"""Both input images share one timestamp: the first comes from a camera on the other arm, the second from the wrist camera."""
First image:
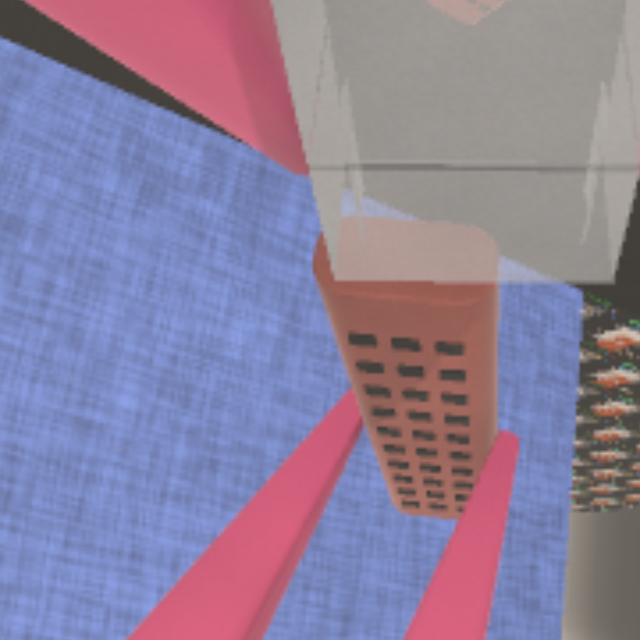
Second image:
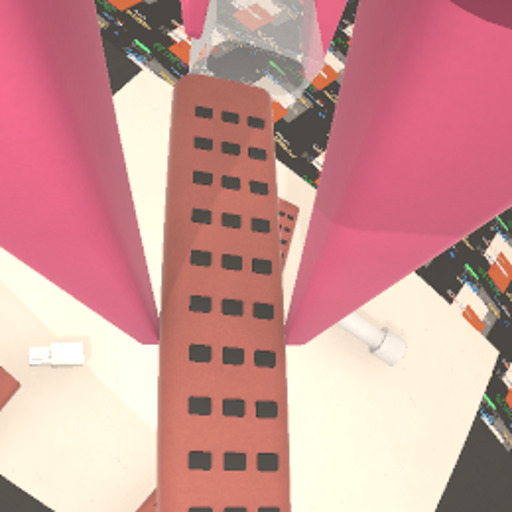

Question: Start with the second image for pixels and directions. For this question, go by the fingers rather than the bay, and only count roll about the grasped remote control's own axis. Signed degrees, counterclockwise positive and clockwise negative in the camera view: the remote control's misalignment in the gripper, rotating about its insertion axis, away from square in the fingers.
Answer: -17°
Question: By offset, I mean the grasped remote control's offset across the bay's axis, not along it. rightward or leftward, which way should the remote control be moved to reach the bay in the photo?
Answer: rightward
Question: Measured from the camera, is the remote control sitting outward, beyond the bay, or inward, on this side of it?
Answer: Inward
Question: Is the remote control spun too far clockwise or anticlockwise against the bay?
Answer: anticlockwise
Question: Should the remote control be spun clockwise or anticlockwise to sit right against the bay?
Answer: clockwise
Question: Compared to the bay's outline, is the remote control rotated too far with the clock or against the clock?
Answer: against
